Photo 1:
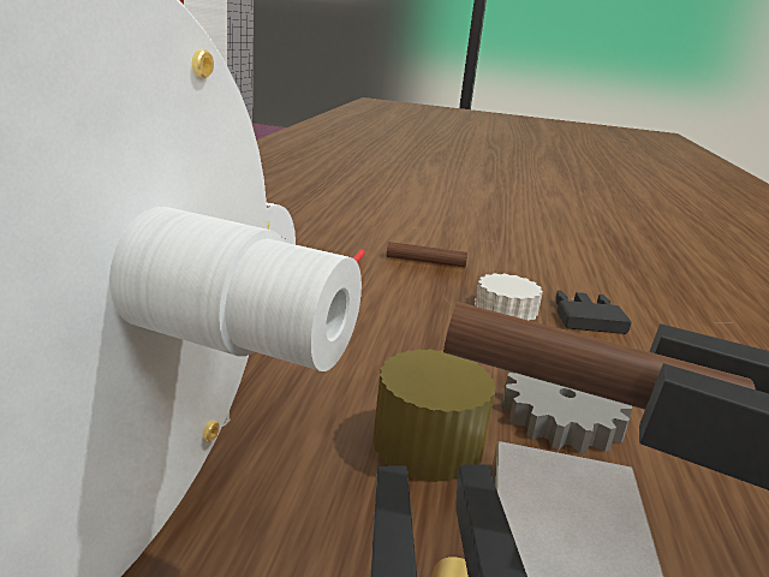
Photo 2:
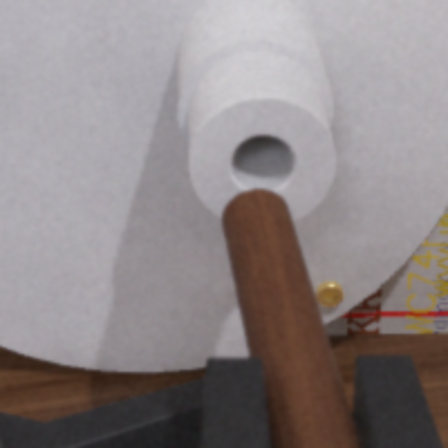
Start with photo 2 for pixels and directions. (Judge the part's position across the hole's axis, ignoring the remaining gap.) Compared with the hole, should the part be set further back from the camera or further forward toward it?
Further back
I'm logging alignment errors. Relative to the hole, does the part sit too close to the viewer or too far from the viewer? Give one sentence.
It sits too close to the viewer.
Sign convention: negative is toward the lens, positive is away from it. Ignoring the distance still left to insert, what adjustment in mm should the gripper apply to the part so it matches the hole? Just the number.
5
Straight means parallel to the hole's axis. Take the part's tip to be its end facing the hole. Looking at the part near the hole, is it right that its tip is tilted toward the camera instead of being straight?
Yes
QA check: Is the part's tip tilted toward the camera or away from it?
The tip is tilted 4° toward the camera.
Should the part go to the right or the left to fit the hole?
It should go to the right.
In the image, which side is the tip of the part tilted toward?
Left
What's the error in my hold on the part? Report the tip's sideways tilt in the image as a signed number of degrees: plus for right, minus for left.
-5°
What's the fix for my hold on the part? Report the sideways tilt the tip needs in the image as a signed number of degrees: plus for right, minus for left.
5°
